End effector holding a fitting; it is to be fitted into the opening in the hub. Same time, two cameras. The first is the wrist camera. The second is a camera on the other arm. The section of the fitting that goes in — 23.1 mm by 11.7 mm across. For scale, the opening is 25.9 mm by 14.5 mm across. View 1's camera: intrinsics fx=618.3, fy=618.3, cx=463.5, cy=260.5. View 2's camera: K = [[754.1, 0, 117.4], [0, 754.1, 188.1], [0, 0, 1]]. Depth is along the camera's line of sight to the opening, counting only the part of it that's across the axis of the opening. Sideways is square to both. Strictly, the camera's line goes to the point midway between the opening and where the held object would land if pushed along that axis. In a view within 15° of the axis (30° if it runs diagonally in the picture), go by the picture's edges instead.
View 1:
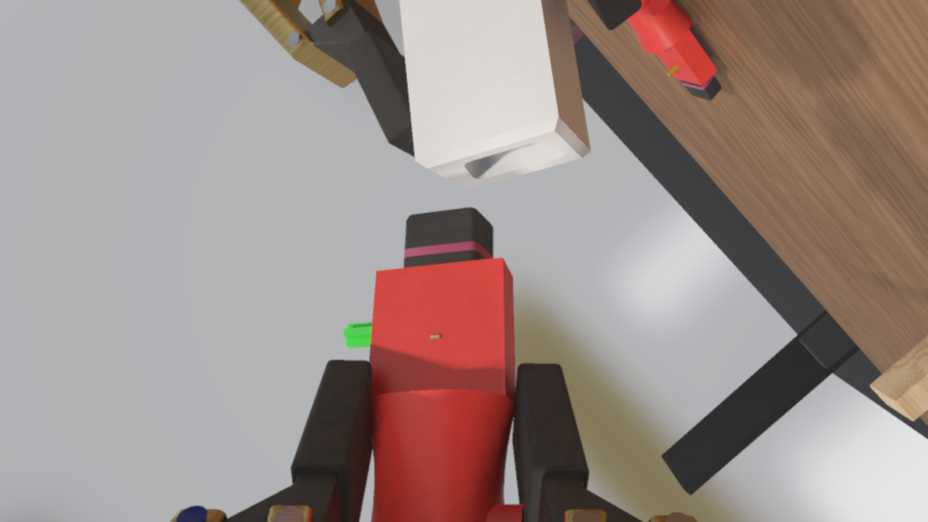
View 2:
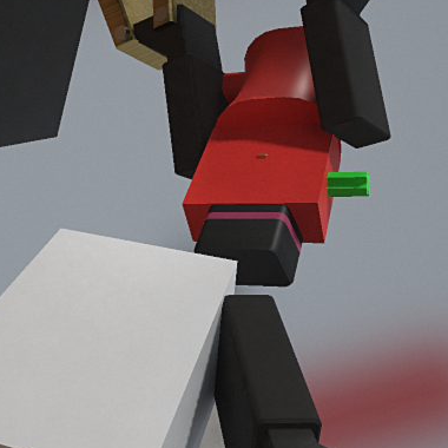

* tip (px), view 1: (446, 220)
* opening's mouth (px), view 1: (510, 160)
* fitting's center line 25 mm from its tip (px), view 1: (444, 310)
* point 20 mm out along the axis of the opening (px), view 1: (520, 235)
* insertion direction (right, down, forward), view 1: [-0.11, -0.97, 0.21]
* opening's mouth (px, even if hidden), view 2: (140, 288)
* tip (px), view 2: (238, 267)
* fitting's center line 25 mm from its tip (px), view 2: (259, 197)
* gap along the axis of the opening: 12.3 mm
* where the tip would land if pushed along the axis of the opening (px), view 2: (226, 296)
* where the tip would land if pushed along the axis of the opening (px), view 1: (441, 176)
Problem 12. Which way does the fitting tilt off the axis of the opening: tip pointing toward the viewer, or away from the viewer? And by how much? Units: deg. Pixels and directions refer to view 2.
14° away
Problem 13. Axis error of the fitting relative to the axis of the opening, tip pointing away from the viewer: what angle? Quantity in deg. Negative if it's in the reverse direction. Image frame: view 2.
14
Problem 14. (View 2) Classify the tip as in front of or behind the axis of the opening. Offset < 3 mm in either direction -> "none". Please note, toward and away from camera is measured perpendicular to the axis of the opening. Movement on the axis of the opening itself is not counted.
in front
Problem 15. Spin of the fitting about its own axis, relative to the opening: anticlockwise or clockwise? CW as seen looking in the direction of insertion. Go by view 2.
clockwise
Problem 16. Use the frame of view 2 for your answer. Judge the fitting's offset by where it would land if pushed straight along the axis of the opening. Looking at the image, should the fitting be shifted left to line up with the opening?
Yes
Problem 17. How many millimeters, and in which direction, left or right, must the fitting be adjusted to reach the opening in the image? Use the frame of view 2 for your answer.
17.2 mm, left
